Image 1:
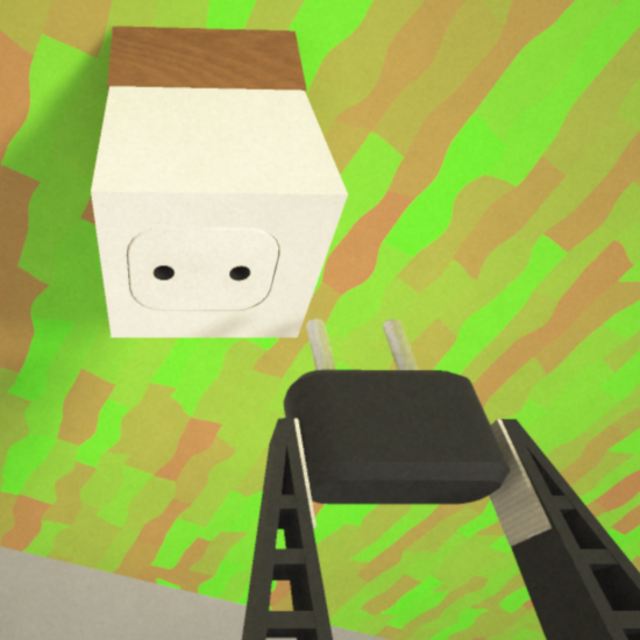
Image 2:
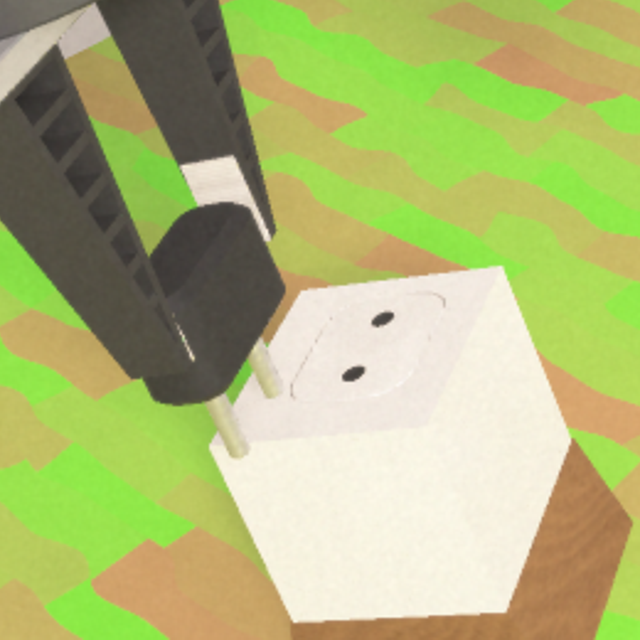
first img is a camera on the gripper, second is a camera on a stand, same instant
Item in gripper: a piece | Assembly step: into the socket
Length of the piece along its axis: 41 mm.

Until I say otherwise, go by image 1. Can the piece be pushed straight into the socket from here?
No. Move the piece 3.37 cm to the left and 1.78 cm nearer to the camera. Then guide it straight in.
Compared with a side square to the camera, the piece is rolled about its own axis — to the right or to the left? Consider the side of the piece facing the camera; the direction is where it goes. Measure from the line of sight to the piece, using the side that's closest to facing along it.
Right
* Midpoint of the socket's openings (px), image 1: [202, 273]
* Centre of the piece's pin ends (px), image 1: [352, 322]
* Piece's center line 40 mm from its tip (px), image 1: [400, 486]
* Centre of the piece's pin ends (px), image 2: [258, 423]
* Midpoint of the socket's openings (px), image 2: [368, 345]
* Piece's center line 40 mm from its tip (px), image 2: [181, 256]
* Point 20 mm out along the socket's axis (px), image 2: [335, 269]
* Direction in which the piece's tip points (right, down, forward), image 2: [0.34, 0.87, 0.35]
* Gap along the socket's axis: 1.04 cm
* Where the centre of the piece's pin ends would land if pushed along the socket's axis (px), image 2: [277, 464]
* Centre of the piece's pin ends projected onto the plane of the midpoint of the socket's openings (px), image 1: [342, 291]
